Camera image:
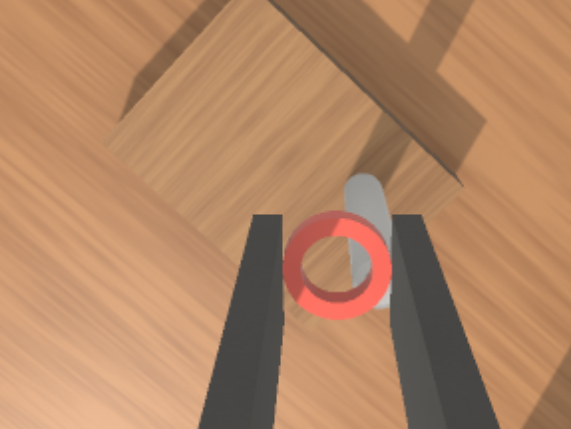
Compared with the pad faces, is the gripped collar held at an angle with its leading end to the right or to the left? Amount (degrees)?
0 degrees

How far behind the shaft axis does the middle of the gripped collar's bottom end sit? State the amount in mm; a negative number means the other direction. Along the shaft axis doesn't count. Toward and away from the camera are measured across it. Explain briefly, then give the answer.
Leading end at [336, 260], shaft at [380, 287]
Gap along the axis ≈ 1.8 mm
Pushed straight on, it lands at [336, 256]
Its miss has a component of 35.0 px toward the viewer
Scale that way ≈ 5.39 px/mm
Offset = 35.0 / 5.39 = 6.5 mm
Answer: -6.5
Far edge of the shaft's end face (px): [382, 305]
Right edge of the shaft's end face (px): [400, 285]
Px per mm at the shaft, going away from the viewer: 5.3
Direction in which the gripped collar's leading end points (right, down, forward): [0.08, -0.21, 0.97]
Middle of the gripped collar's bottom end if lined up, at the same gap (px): [381, 291]
